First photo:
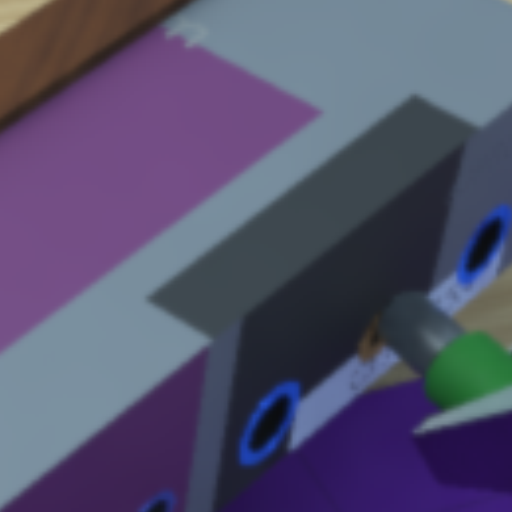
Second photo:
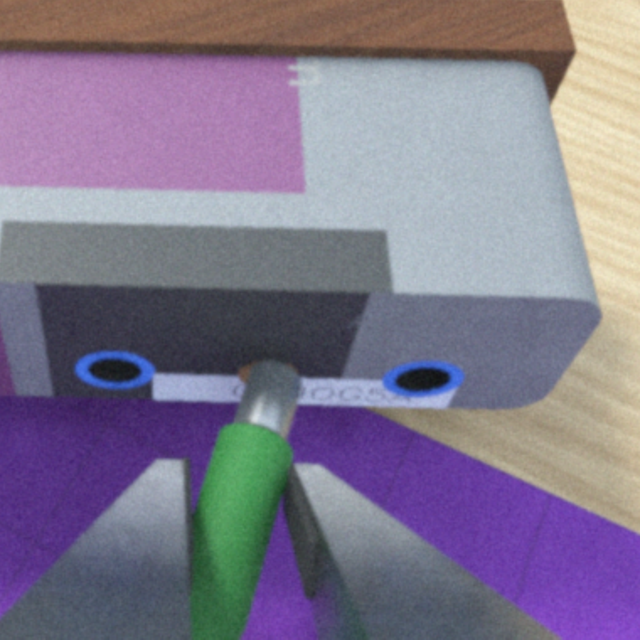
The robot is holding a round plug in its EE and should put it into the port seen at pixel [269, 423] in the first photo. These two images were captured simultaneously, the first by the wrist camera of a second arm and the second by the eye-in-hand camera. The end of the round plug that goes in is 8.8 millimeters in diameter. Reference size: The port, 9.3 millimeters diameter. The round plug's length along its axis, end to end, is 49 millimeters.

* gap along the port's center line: 1 mm
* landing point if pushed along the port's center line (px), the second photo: (277, 365)
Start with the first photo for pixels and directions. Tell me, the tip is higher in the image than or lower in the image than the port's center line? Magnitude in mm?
higher, 22 mm
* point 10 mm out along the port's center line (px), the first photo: (328, 459)
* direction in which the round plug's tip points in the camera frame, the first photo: [-0.48, -0.63, 0.61]
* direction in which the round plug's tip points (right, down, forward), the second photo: [0.33, -0.74, 0.58]
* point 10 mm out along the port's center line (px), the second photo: (111, 425)
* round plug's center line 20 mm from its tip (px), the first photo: (487, 392)
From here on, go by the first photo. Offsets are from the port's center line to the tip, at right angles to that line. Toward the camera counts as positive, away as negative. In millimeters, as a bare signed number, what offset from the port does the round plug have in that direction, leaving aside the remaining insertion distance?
-16
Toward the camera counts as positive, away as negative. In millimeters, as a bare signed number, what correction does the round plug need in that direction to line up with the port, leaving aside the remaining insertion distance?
16
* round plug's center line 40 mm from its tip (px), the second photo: (208, 602)
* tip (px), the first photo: (396, 312)
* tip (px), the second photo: (278, 371)
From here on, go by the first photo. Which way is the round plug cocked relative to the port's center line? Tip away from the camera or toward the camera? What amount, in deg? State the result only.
away, 14.2°
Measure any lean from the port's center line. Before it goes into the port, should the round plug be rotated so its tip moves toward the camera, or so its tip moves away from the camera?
It should be rotated so its tip moves toward the camera.
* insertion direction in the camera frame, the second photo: [0.04, -0.82, 0.57]
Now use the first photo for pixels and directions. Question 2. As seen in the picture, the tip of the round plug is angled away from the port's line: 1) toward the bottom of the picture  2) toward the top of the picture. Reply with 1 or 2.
2
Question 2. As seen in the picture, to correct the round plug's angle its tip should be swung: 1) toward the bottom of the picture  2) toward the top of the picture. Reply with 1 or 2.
1
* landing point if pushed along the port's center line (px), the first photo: (389, 308)
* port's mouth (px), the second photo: (114, 370)
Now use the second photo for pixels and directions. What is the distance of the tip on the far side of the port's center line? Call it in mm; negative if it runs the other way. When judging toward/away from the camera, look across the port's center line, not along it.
-3
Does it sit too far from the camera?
No.
